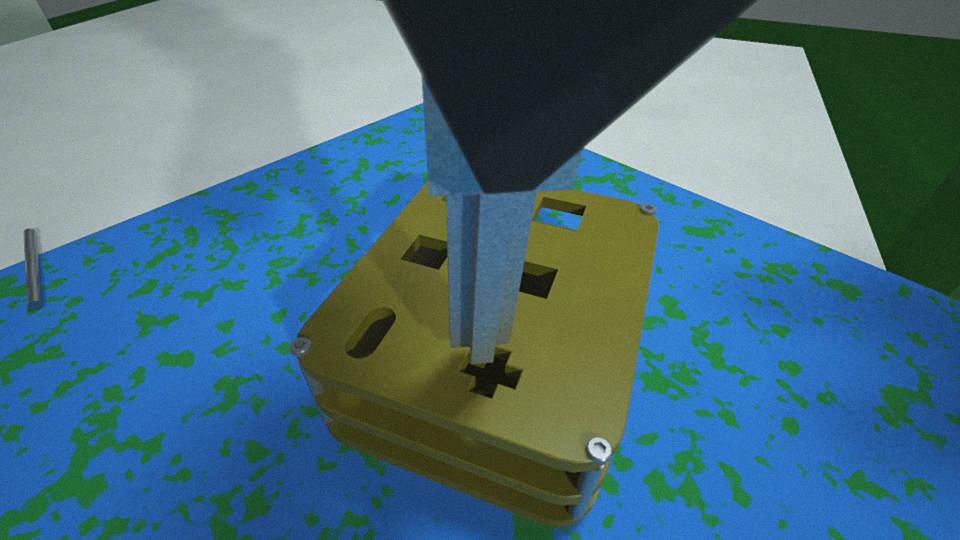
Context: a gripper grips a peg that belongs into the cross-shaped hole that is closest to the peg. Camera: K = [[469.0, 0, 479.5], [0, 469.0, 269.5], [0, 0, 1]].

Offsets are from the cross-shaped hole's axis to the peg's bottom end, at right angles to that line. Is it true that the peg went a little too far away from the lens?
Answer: Yes
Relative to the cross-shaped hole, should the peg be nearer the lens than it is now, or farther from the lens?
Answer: Nearer
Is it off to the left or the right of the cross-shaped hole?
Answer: left
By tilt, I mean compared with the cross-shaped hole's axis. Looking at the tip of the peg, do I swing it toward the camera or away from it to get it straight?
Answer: Toward
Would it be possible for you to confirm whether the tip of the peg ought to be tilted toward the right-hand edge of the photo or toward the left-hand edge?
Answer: It ought to be tilted toward the right-hand edge.
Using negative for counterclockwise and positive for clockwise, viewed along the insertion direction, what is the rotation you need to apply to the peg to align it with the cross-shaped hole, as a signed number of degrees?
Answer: +27°
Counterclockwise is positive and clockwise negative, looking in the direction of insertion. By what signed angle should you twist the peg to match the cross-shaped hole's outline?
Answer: -27°
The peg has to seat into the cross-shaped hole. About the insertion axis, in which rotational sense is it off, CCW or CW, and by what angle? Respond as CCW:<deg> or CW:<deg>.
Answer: CCW:27
